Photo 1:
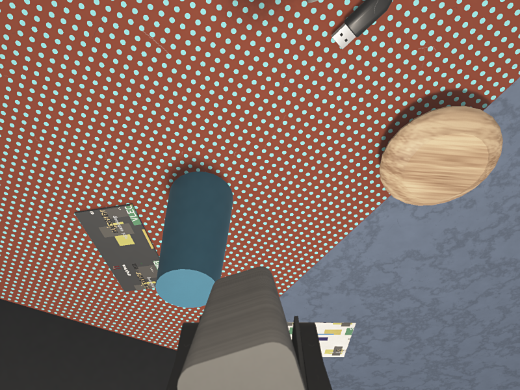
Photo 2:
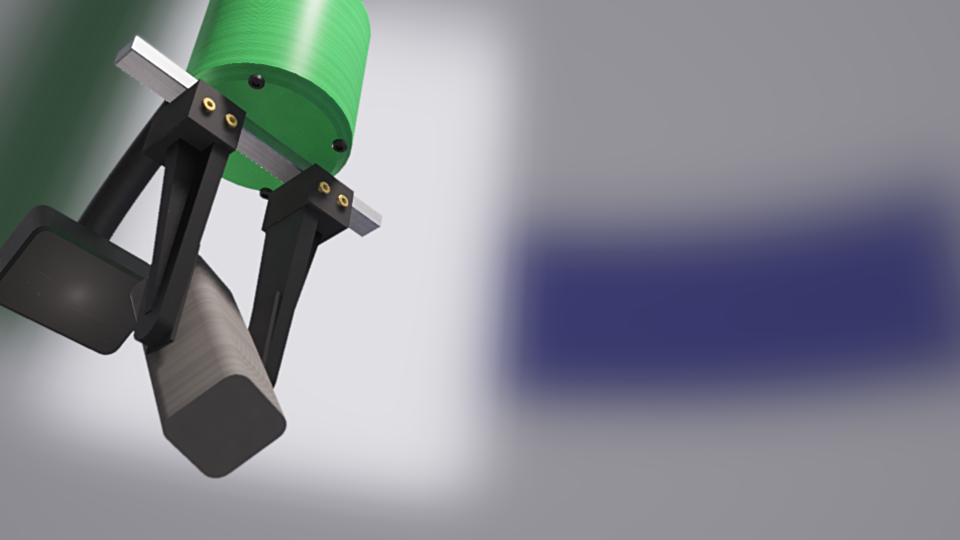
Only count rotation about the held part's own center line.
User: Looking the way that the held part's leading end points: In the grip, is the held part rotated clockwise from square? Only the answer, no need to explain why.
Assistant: no
